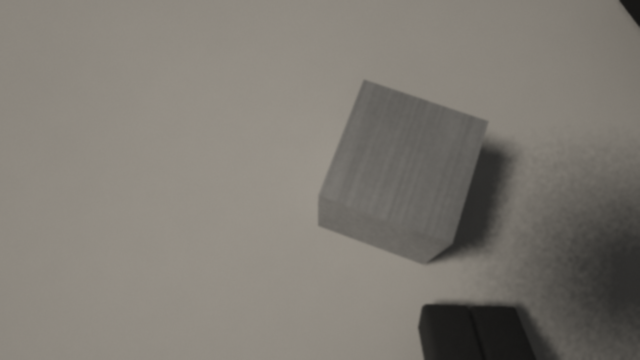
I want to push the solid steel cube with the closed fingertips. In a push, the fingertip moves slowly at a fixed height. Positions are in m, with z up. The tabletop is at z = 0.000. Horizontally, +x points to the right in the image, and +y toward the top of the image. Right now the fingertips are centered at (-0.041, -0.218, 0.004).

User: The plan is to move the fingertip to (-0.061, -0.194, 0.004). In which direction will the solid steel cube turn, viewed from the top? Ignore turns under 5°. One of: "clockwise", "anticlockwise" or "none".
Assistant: clockwise

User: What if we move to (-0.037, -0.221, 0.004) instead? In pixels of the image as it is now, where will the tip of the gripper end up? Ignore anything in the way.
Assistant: (483, 328)
